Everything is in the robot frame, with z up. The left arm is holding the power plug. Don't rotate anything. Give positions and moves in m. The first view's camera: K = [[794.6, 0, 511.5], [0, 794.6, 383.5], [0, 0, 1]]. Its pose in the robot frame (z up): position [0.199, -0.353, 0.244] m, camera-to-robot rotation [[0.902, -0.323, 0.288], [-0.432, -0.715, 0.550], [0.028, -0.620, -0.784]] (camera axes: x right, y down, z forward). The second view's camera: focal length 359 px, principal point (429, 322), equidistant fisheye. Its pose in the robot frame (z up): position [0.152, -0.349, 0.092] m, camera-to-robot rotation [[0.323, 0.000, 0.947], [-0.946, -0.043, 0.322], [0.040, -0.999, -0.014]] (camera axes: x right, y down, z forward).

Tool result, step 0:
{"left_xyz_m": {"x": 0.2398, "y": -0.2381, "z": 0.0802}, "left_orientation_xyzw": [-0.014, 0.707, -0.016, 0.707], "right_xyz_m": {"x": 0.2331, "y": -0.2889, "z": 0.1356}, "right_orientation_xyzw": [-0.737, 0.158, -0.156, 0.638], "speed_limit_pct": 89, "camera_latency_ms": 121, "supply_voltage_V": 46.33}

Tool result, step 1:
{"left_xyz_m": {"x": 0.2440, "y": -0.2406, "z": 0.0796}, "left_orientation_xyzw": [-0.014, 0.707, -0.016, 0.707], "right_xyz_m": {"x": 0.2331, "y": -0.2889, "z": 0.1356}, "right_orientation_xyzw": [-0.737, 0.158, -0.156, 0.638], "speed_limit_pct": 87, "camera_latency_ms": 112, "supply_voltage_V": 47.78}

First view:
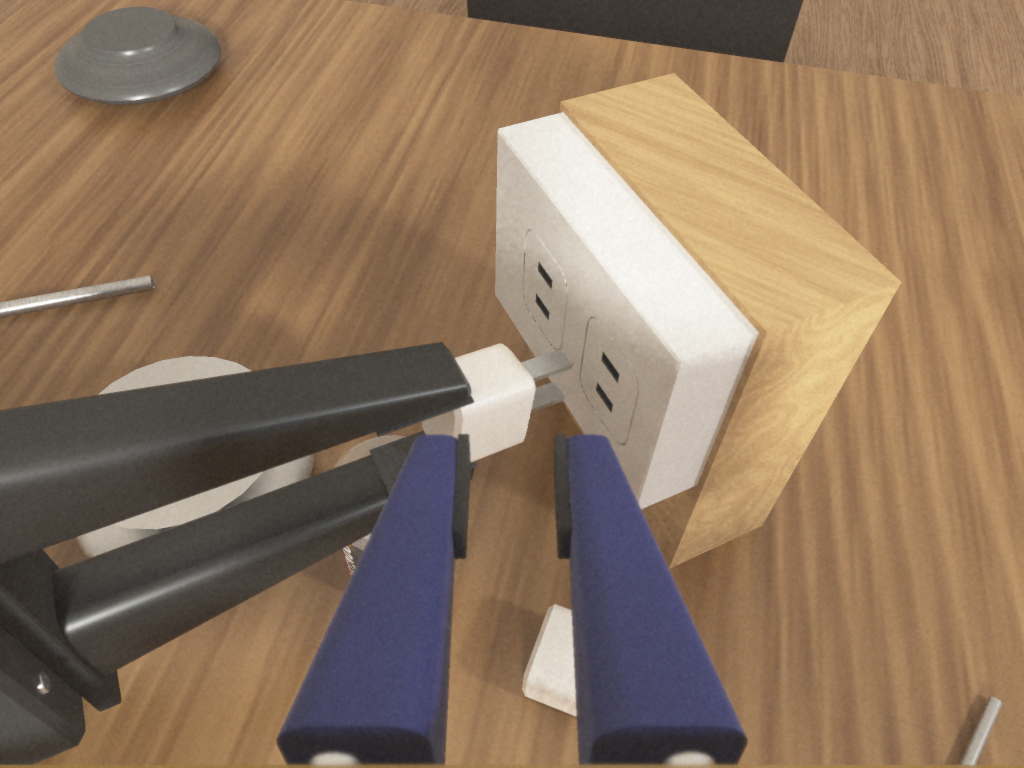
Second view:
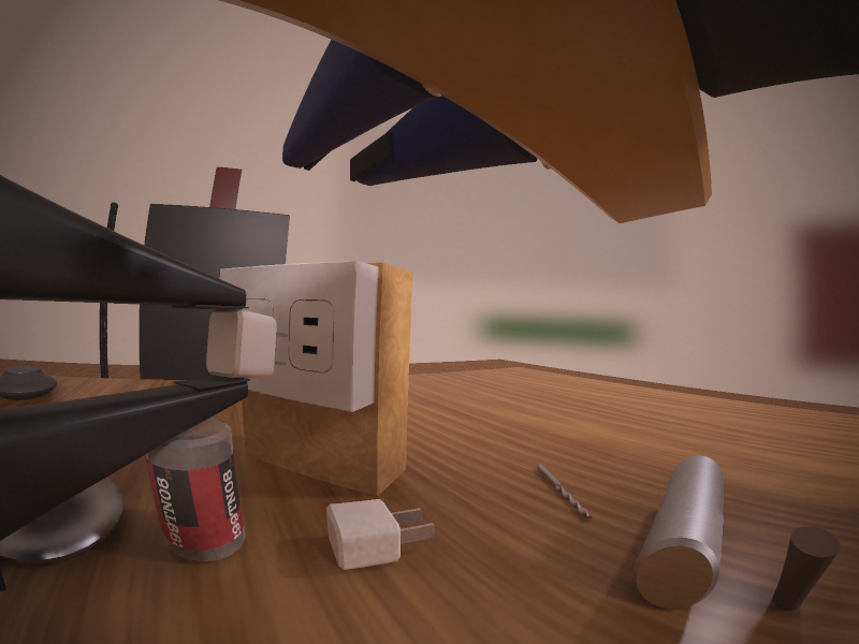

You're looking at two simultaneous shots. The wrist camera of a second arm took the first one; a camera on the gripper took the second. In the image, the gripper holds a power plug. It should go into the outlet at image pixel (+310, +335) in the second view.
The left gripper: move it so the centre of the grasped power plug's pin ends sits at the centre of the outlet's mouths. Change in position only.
{"x": 0.0062, "y": -0.0117, "z": 0.0068}
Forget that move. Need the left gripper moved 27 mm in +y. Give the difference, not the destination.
{"x": 0.0000, "y": 0.0270, "z": 0.0000}
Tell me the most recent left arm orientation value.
[-0.014, 0.707, -0.016, 0.707]
